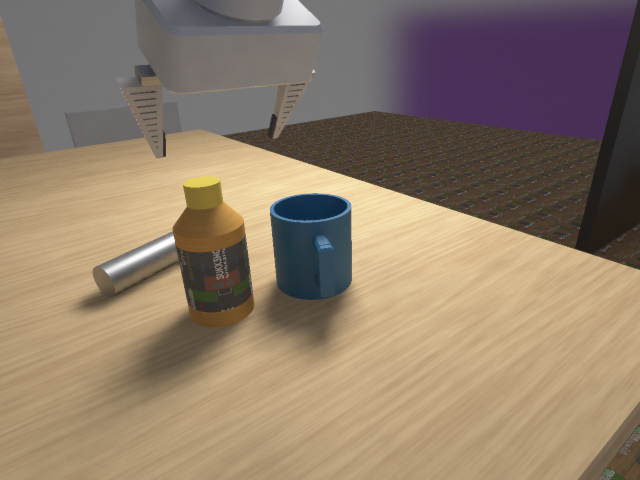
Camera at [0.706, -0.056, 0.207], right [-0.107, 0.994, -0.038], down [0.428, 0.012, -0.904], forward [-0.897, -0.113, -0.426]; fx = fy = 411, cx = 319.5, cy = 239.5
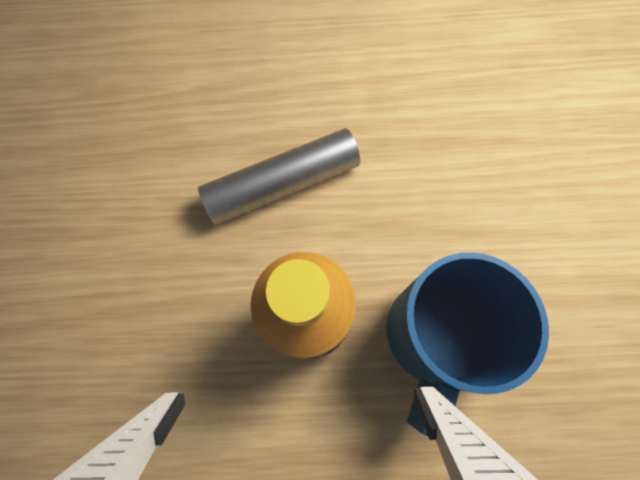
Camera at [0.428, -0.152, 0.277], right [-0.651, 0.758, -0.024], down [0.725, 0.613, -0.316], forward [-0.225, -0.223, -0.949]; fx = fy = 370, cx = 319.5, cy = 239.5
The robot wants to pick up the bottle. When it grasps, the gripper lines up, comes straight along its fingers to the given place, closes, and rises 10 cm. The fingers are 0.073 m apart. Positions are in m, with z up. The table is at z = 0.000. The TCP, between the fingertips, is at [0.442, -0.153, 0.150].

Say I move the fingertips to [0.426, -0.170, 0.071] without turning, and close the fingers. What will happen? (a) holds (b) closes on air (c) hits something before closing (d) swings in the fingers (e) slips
e

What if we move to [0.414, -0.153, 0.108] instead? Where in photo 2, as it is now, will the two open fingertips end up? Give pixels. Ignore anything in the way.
[265, 338] and [431, 334]

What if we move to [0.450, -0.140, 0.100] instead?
[235, 424] and [403, 421]
